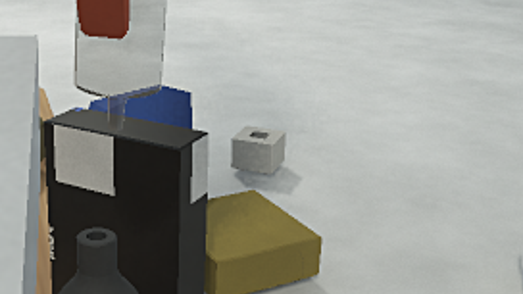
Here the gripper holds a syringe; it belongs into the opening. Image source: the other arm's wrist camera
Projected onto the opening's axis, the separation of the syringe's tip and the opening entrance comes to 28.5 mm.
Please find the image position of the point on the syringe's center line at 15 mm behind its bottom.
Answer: (118, 67)
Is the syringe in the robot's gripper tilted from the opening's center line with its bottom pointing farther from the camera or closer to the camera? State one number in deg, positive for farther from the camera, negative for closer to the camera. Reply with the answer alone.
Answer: 2
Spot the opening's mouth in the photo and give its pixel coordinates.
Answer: (96, 236)
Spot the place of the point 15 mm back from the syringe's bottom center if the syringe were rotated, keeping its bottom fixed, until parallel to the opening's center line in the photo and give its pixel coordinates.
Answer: (114, 66)
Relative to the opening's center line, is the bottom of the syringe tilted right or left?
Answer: Left
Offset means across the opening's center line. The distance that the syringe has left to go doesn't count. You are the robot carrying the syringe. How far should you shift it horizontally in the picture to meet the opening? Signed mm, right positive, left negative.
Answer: -5.1 mm
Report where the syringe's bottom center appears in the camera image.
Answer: (115, 128)
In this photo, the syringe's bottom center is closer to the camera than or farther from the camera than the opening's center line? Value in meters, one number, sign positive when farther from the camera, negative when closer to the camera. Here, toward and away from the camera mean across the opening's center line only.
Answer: -0.0008
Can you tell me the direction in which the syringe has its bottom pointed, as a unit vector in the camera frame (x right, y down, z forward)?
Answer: [-0.03, 0.94, 0.33]
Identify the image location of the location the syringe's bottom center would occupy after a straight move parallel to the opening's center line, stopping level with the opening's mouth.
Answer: (117, 236)
